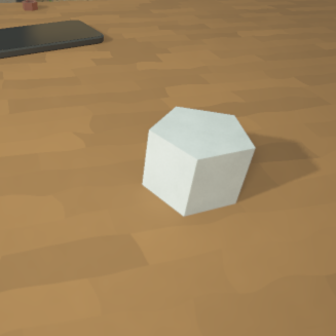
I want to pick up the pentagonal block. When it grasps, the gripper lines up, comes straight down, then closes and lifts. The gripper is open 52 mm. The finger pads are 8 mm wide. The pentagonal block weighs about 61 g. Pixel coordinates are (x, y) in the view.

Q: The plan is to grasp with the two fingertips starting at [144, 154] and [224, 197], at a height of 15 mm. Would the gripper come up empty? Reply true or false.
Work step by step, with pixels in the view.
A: Way in: clear.
The fingers overlap it by 22 mm from their tips.
Width at the pads: 41 mm
Once gripped, the pads press on it about 20° from head-on.
Weight: about 61 g
Center of mass: [195, 159], 12 mm horizontally from the middle of where it's gripped
The pads can hold that.
Answer: false
